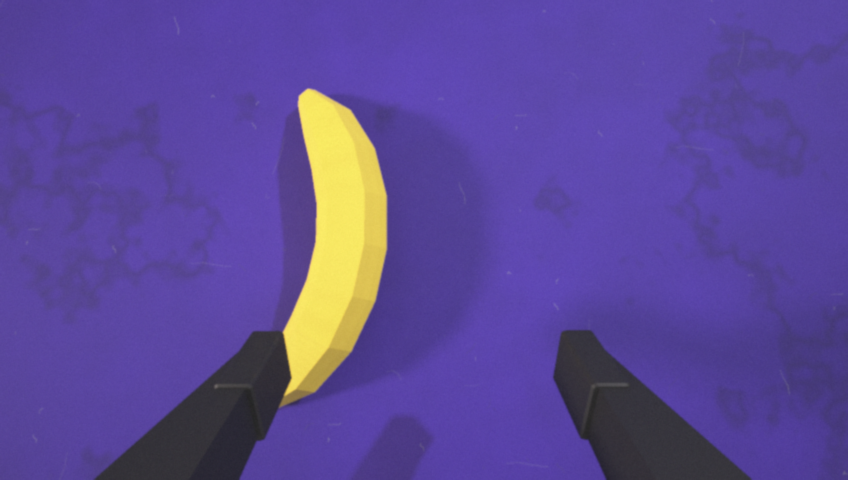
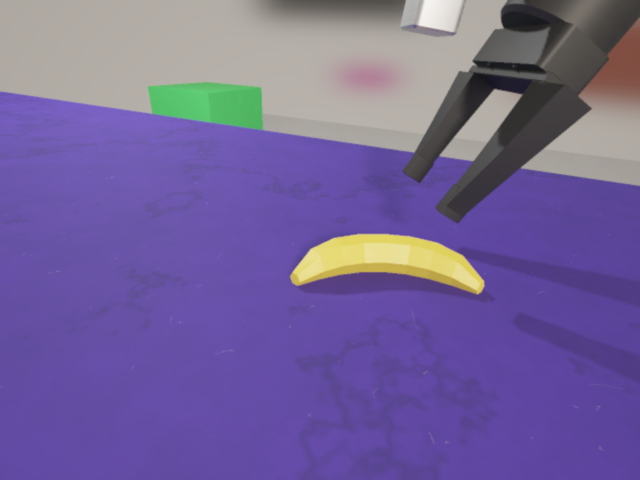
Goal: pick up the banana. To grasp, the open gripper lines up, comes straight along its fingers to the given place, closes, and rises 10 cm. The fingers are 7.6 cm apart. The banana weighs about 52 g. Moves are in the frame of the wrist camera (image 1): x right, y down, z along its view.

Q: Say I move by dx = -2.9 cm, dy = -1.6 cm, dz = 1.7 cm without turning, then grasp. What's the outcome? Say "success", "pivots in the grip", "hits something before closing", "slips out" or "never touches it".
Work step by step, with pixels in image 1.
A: Open fingertips: (221, 290) and (450, 290)
Their height above the table: 3.4 cm
Way in: clear.
Between the pads: nothing. They close 0.7 cm short of it.
Answer: never touches it

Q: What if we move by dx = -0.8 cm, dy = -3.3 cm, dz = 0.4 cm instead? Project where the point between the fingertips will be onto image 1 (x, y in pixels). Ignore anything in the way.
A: (396, 238)
